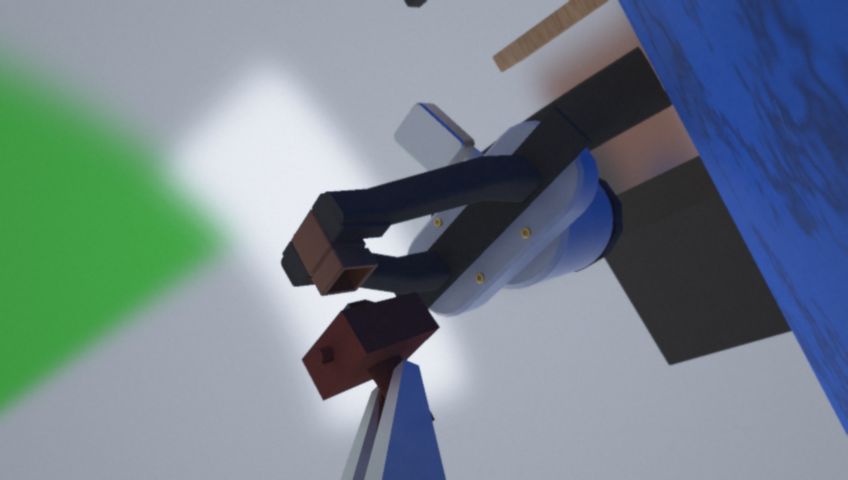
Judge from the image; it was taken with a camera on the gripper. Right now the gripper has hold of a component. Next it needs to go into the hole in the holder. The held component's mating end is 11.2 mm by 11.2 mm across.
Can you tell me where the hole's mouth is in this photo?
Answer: (350, 280)

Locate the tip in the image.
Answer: (351, 307)

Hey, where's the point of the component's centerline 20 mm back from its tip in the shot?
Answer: (385, 364)

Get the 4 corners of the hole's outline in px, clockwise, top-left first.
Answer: (344, 270), (372, 267), (355, 289), (327, 293)

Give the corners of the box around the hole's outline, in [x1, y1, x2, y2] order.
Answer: [327, 267, 372, 293]

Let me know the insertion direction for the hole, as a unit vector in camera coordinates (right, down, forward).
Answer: [-0.51, -0.75, 0.41]

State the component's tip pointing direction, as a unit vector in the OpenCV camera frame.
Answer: [-0.54, -0.75, 0.37]

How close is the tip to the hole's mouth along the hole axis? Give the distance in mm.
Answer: 10.2 mm

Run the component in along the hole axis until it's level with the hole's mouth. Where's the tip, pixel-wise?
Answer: (336, 280)

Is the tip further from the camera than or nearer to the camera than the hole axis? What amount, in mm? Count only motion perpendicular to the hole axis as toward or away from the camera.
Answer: Nearer, 4.9 mm

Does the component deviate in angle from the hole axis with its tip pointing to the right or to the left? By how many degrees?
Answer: Left, 2°

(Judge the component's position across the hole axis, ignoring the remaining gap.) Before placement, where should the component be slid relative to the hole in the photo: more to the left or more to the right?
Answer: It should be slid more to the right.

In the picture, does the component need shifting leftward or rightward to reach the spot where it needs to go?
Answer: It needs shifting rightward.
